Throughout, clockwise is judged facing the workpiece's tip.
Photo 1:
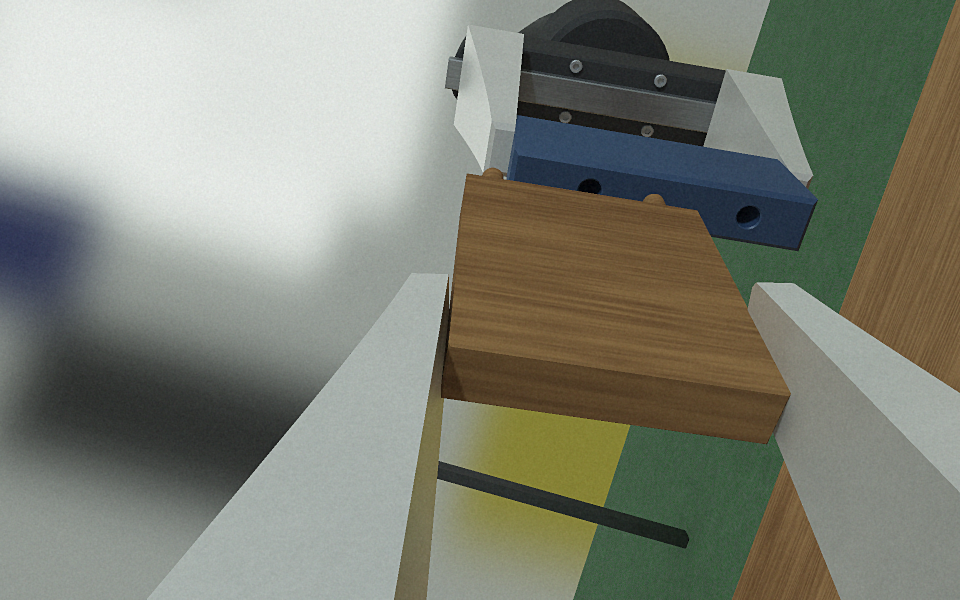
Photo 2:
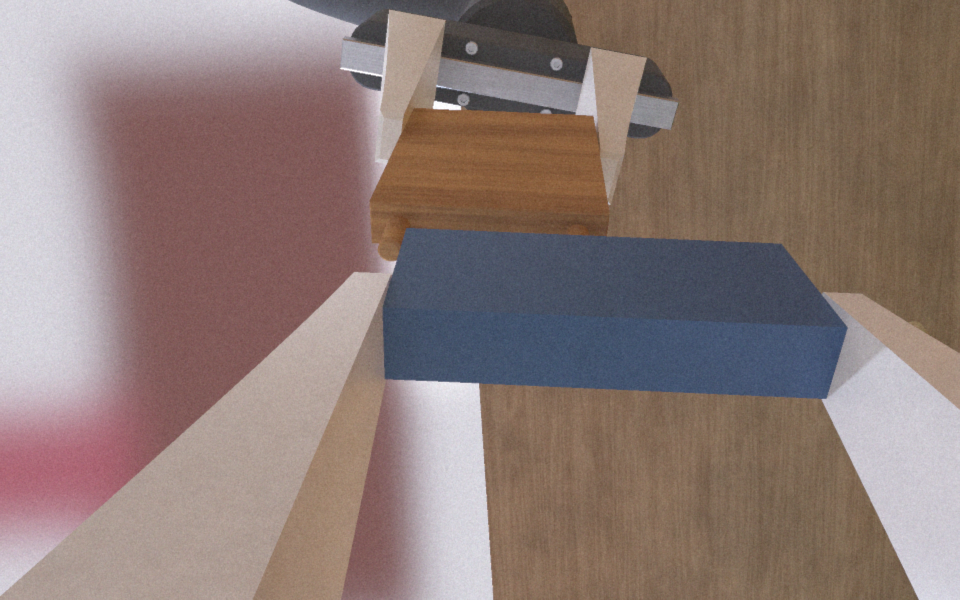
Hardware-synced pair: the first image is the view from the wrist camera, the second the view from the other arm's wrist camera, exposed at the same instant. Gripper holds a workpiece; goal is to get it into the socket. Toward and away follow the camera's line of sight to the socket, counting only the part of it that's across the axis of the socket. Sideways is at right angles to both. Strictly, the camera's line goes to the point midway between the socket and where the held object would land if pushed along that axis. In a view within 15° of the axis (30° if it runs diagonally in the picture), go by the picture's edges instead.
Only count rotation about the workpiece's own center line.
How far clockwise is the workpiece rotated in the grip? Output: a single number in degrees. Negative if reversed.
-8

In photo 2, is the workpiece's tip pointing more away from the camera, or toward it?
Toward
